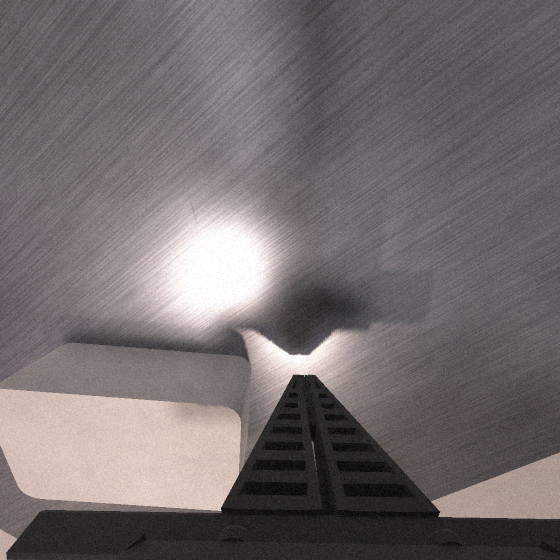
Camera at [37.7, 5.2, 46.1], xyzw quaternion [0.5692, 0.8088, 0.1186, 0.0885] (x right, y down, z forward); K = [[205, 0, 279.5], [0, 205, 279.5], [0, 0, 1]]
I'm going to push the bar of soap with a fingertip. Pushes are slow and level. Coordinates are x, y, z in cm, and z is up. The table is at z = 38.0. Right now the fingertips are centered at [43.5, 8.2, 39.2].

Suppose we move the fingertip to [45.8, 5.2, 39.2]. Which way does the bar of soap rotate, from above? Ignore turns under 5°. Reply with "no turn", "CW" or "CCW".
no turn

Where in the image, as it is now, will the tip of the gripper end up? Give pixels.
[219, 402]

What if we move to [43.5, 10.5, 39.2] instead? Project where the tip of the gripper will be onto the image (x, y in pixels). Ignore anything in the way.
[353, 396]

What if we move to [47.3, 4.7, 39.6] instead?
[195, 433]
